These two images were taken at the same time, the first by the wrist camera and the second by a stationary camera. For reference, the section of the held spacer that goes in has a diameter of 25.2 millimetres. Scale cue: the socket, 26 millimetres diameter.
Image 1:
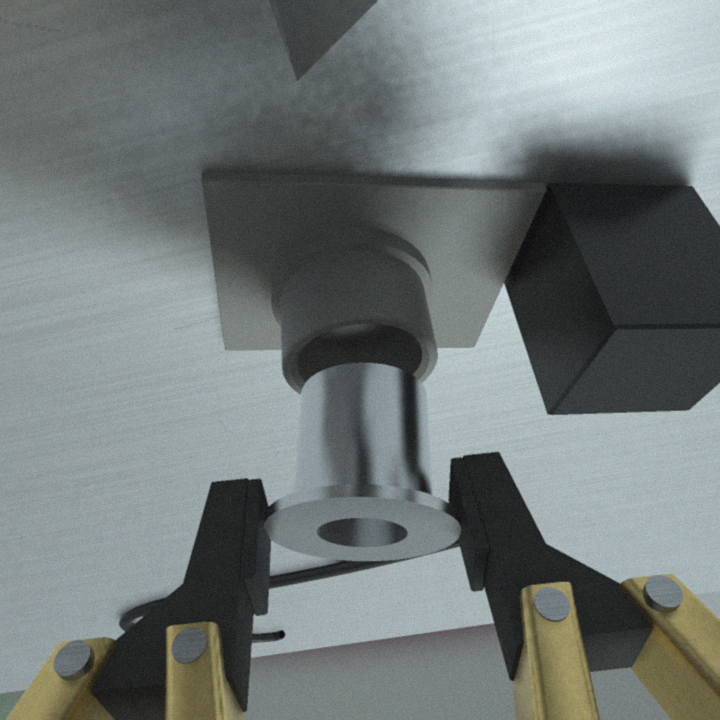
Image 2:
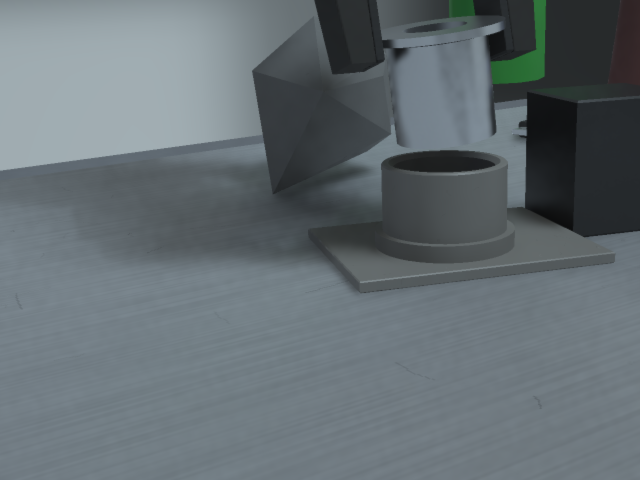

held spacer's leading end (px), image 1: (364, 398)
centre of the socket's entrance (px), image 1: (360, 367)
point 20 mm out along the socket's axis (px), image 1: (371, 456)
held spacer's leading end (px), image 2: (446, 136)
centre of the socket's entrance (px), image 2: (444, 161)
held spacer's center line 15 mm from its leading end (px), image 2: (440, 76)
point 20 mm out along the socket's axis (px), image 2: (443, 82)
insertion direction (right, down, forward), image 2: [0.04, 0.96, 0.27]
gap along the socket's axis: 6.6 mm
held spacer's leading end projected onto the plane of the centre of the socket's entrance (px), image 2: (446, 161)
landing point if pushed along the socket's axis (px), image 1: (360, 370)

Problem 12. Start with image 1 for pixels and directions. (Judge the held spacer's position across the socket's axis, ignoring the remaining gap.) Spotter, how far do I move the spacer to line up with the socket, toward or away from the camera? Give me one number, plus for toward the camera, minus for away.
+1.2 mm
